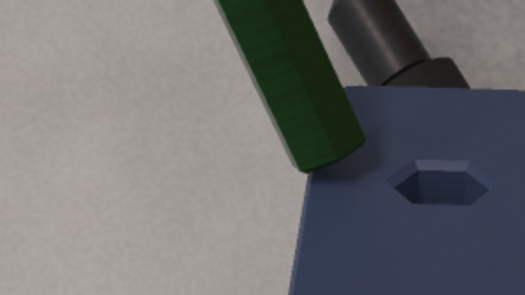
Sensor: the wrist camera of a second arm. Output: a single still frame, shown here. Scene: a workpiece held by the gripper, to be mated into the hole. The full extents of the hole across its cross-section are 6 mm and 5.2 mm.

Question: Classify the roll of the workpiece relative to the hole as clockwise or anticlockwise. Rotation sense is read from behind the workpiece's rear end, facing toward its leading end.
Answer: Clockwise
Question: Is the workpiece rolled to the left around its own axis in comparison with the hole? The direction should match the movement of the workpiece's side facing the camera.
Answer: Yes
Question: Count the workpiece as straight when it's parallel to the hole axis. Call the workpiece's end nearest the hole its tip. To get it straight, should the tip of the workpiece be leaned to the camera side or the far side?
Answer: Lean it 11° to the far side.
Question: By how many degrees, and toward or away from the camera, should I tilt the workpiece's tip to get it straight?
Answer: 11 degrees, away from the camera.
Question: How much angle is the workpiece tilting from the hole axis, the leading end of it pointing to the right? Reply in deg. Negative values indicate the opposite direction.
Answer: +24
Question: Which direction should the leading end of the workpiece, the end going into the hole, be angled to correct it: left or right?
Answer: left
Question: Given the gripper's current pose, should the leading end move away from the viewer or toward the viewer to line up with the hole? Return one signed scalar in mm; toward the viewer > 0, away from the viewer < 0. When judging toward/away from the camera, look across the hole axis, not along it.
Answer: +1.1
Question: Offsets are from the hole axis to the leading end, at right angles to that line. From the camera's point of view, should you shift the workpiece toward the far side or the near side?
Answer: The near side
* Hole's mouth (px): [441, 181]
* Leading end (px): [331, 156]
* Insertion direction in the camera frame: [-0.03, 0.82, 0.58]
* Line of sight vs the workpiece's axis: 77 deg
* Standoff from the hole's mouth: 1.1 mm
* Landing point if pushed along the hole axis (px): [331, 172]
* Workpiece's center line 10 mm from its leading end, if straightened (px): [328, 1]
